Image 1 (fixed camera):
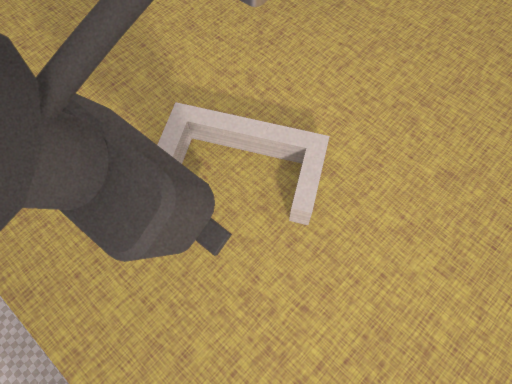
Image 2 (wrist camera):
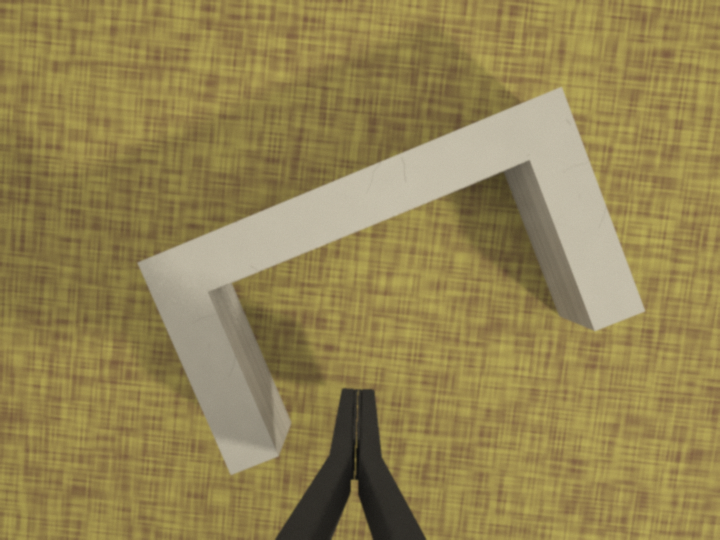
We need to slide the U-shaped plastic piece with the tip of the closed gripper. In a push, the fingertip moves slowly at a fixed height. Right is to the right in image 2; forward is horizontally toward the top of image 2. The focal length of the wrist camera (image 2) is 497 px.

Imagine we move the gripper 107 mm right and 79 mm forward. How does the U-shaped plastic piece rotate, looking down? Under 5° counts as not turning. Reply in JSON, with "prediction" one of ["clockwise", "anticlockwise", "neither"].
{"prediction": "anticlockwise"}

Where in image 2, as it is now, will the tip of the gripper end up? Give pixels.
(701, 160)

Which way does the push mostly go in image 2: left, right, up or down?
right

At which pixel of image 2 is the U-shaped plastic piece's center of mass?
(375, 249)

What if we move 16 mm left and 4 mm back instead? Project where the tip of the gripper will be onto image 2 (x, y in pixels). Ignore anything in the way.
(307, 422)

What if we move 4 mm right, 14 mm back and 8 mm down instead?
(368, 439)

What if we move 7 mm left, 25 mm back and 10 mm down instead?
(338, 469)
